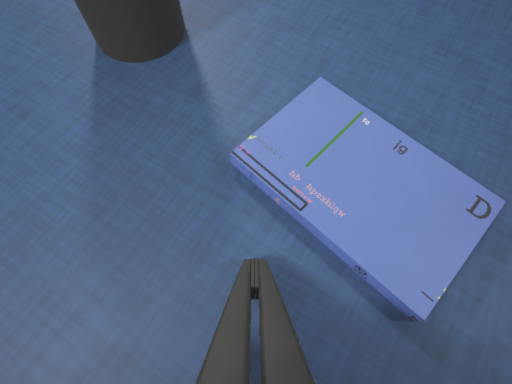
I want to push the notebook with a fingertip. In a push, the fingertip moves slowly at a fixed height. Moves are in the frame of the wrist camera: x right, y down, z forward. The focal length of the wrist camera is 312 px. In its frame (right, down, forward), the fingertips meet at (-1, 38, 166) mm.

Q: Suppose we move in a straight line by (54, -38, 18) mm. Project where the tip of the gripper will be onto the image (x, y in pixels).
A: (347, 192)

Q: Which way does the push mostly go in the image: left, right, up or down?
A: right

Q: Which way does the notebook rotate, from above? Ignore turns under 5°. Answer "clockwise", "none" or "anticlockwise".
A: none

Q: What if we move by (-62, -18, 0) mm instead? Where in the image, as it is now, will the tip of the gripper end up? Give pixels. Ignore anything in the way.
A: (138, 229)
